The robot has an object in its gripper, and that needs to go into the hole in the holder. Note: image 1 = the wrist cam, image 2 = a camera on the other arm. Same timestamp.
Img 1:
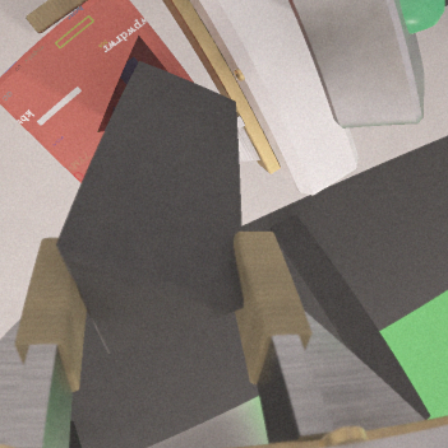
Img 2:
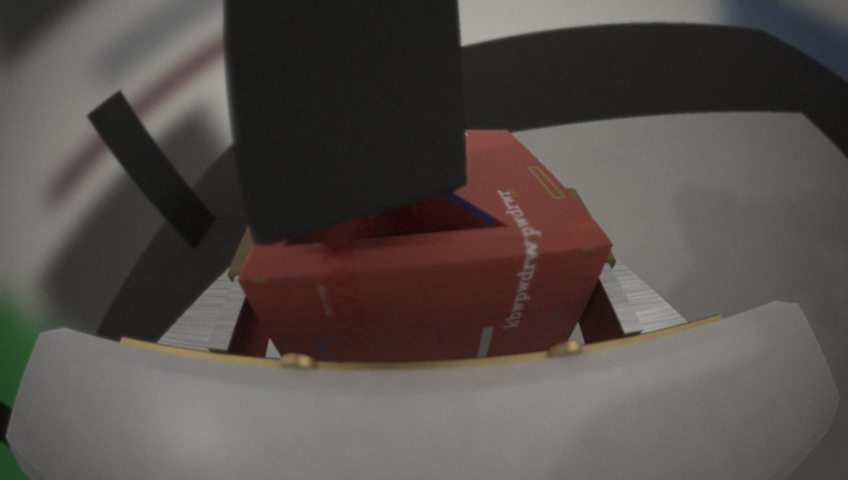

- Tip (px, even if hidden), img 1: (177, 102)
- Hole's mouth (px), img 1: (146, 95)
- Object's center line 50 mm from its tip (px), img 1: (158, 191)
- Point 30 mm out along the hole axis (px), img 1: (152, 122)
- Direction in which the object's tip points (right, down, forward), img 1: [0.09, -0.80, 0.59]
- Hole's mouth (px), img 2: (392, 201)
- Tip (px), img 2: (347, 203)
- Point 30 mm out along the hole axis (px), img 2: (381, 31)
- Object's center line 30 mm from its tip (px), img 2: (330, 15)
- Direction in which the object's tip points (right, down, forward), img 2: [0.06, 0.92, 0.39]
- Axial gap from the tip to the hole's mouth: 0.45 cm
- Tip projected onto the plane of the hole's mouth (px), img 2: (351, 226)
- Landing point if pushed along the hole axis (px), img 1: (175, 99)

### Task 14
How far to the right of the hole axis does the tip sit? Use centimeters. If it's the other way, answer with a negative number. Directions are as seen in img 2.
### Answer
-0.77

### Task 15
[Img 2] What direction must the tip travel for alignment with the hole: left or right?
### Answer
Right

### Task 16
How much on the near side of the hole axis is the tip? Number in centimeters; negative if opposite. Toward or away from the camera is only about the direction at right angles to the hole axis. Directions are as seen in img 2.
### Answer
0.64

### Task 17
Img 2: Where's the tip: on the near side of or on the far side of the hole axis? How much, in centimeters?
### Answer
Near side, 0.64 cm

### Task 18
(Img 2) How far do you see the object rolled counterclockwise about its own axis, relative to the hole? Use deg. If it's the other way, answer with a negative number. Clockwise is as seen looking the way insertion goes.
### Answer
32.1

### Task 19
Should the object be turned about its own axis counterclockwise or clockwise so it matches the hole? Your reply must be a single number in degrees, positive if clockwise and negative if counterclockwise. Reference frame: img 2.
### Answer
32.1

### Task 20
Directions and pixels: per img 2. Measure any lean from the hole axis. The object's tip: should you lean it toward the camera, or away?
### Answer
away

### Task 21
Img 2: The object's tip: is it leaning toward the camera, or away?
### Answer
toward
